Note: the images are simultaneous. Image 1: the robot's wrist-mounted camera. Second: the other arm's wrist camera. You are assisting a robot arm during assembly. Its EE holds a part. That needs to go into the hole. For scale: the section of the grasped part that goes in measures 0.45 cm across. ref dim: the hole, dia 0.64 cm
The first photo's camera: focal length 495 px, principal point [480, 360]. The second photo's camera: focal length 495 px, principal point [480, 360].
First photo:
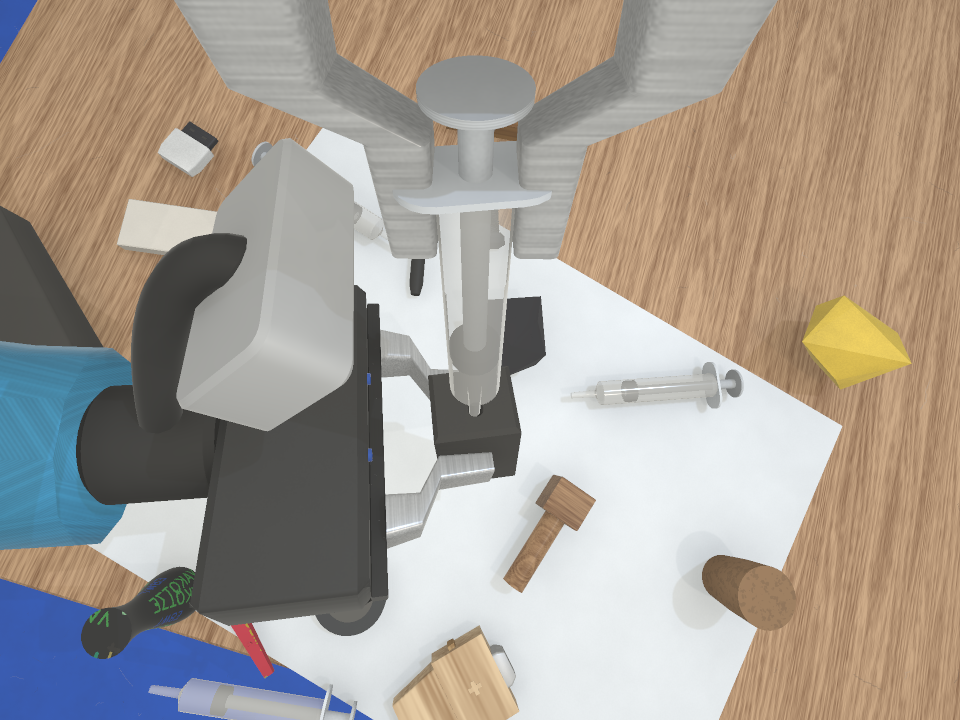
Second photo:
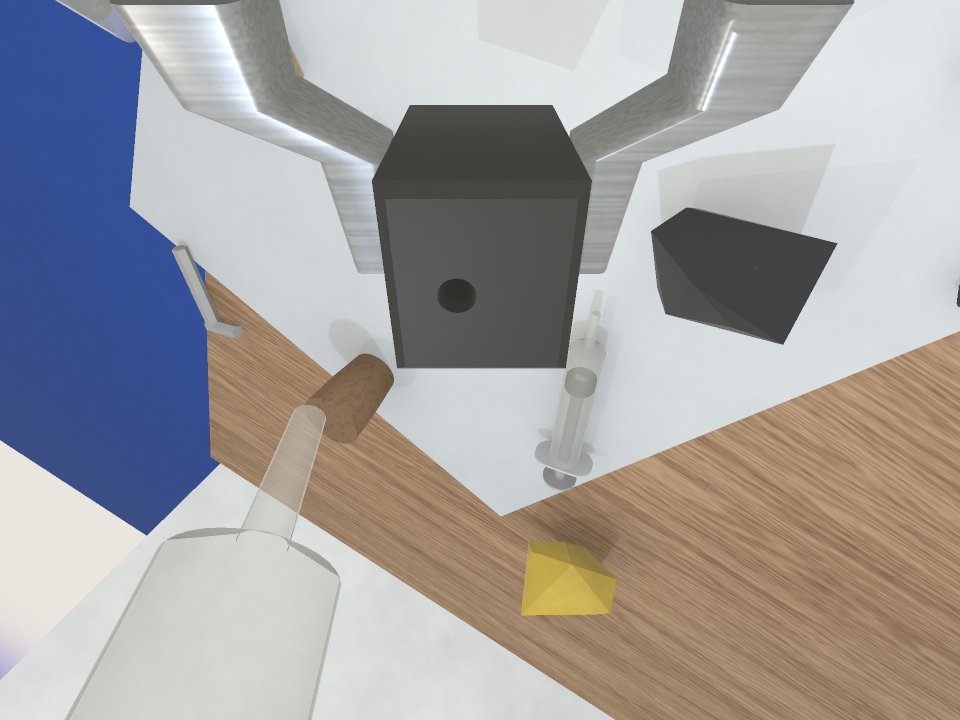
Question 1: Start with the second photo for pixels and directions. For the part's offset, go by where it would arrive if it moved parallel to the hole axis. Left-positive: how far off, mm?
15 mm
